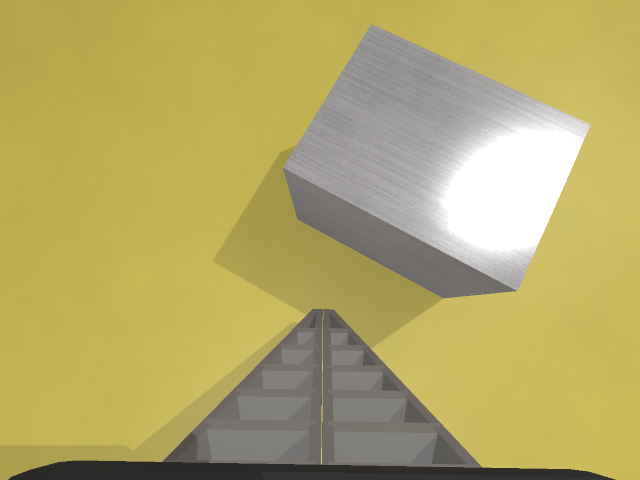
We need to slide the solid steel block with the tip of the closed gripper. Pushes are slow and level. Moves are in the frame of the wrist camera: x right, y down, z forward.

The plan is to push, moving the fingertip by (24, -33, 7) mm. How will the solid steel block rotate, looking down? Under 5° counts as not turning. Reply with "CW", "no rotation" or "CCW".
no rotation

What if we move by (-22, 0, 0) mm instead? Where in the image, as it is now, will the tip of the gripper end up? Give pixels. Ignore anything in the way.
(264, 315)

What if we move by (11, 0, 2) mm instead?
(350, 314)

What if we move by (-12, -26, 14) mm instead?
(293, 245)

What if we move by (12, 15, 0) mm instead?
(356, 355)

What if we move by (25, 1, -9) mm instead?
(393, 323)
